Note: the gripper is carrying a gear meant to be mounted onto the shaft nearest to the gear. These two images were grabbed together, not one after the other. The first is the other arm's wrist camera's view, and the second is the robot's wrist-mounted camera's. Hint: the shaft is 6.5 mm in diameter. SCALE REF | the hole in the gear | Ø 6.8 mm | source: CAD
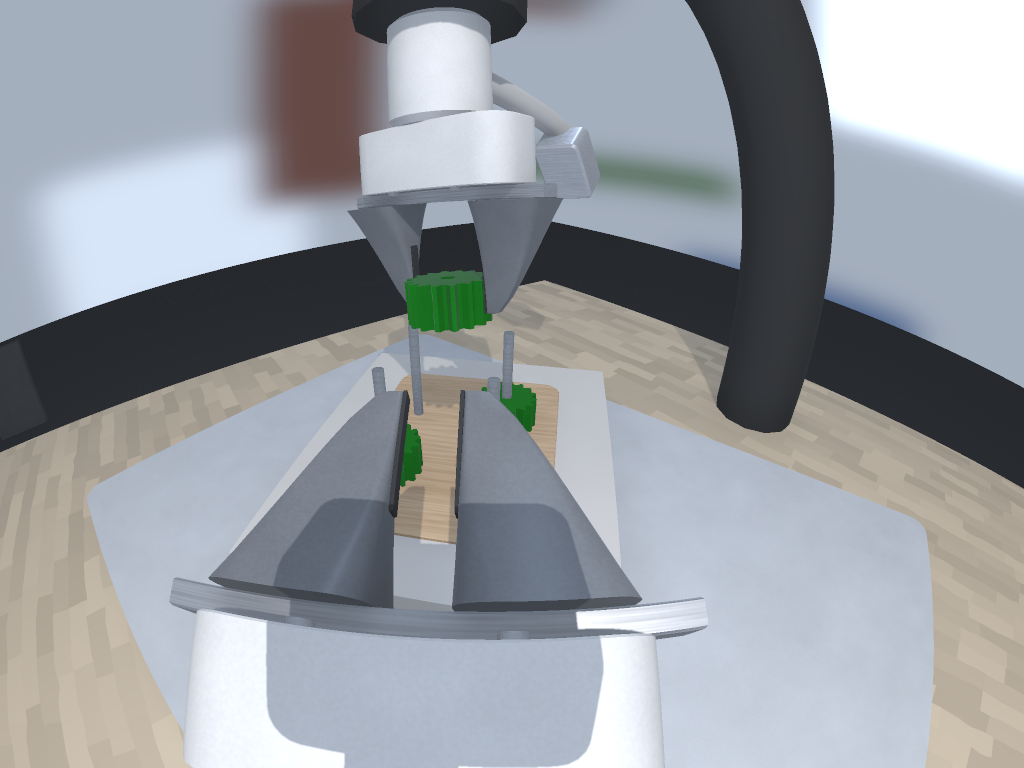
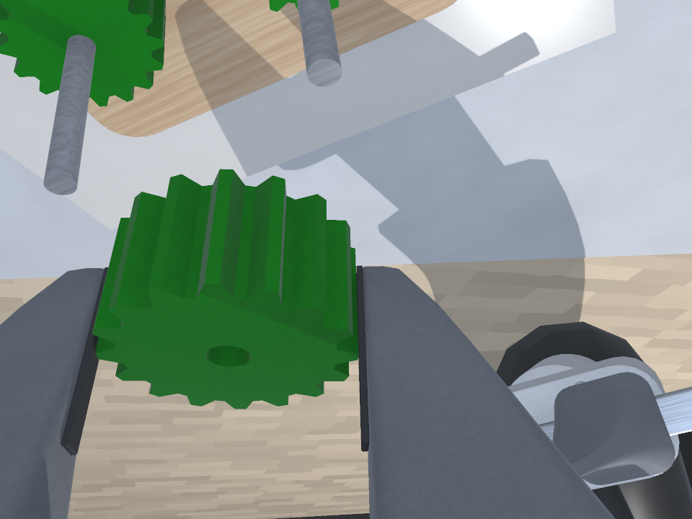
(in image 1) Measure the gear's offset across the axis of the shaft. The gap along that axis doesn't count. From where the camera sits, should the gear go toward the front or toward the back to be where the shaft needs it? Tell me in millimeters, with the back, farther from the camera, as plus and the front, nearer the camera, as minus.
-1.7 mm

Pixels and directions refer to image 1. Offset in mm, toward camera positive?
-1.7 mm

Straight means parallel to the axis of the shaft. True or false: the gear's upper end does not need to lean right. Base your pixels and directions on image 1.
false

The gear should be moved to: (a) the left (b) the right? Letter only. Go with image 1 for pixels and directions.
b

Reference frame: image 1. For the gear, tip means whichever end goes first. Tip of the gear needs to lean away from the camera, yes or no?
Yes

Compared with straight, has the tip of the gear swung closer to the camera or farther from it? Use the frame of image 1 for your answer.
closer
